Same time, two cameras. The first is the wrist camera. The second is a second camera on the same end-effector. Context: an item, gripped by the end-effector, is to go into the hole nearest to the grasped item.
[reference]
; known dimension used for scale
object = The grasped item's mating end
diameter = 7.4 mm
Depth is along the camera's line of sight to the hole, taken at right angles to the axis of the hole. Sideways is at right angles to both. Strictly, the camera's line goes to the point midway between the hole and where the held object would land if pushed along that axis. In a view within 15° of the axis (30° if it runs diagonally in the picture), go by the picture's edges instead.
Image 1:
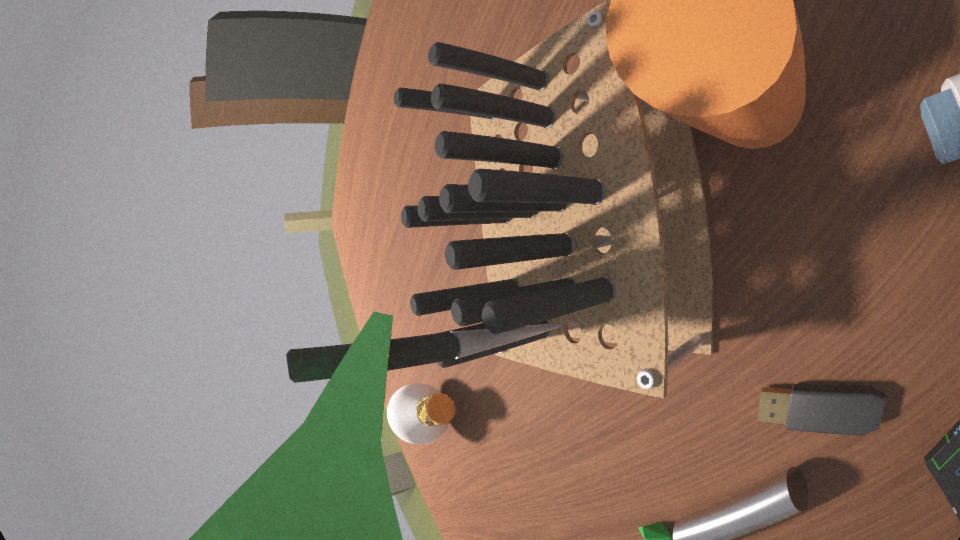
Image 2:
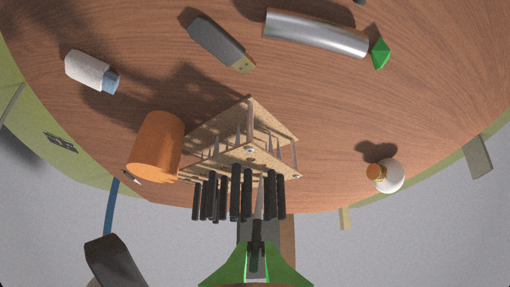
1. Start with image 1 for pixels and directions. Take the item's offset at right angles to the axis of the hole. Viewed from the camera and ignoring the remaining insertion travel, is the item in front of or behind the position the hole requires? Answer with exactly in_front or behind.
behind
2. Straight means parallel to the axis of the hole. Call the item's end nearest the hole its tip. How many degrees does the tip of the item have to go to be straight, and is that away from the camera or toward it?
3°, toward the camera
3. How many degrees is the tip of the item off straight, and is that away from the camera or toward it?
3°, away from the camera
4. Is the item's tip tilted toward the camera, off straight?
No.
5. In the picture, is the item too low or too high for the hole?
It's too high in the picture.
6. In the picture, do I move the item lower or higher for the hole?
Move it lower in the picture.
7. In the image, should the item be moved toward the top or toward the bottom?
Bottom
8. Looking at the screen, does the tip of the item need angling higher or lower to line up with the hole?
Higher
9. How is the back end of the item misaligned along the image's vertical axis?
Tilted up
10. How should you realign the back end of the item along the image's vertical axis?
Tilt it down
